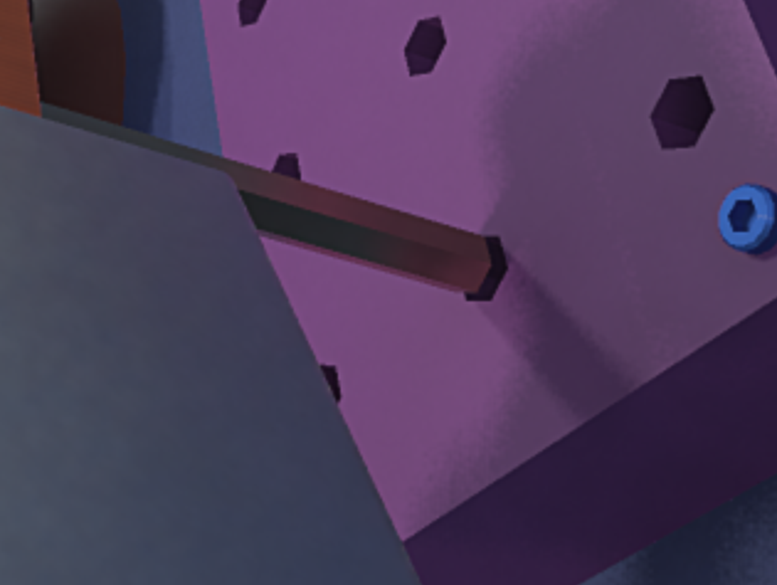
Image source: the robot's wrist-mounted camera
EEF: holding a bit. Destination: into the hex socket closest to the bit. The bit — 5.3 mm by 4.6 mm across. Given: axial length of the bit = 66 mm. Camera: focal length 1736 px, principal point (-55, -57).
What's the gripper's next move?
It's lined up and straight, so push it straight in.
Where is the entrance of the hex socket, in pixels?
(482, 268)
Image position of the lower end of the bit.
(472, 265)
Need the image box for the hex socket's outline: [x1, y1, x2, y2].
[458, 235, 507, 301]
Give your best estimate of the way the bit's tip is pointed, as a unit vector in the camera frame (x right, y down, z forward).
[0.90, 0.30, 0.33]
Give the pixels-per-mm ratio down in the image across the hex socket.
12.3
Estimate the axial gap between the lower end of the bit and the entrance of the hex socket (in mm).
1 mm
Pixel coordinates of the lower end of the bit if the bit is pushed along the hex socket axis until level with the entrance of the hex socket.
(482, 268)
